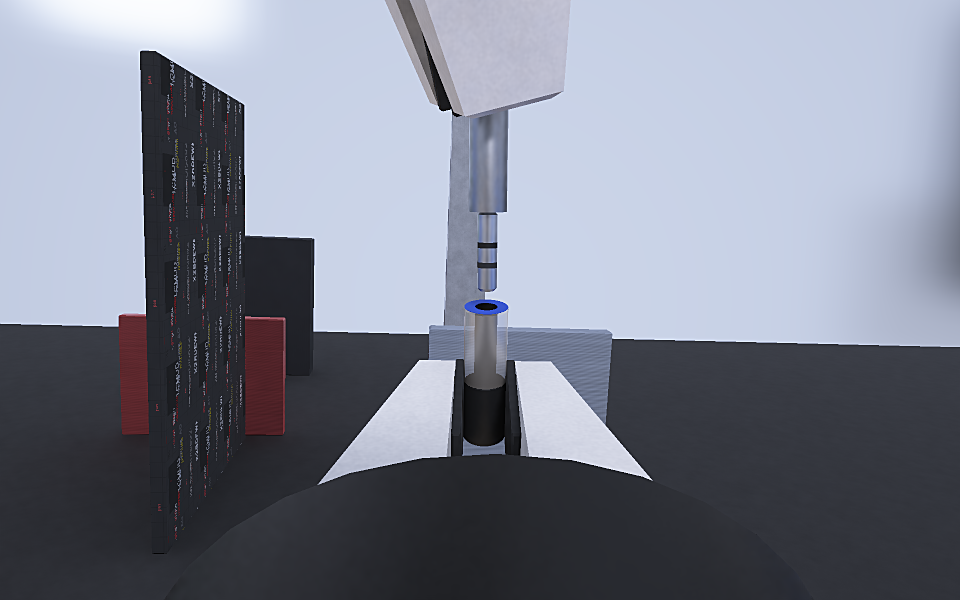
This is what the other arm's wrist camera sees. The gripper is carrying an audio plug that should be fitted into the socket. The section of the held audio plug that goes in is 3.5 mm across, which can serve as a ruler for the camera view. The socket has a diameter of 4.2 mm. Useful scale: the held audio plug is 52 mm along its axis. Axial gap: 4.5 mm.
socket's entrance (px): [486, 306]
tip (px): [486, 290]
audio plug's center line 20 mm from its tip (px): [488, 176]
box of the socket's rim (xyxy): [475, 303, 497, 310]
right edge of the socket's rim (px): [497, 307]
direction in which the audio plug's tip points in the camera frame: [-0.01, 0.98, 0.18]
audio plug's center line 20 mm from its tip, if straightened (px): [489, 177]
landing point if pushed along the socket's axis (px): [486, 314]

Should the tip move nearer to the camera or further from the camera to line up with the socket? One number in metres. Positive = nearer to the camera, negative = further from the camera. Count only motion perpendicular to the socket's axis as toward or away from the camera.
-0.0042

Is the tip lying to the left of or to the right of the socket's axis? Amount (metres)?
0.0000 m

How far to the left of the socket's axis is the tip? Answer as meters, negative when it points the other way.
0.0000

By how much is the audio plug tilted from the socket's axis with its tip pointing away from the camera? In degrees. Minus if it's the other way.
-8

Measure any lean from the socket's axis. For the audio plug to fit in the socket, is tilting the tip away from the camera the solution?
Yes
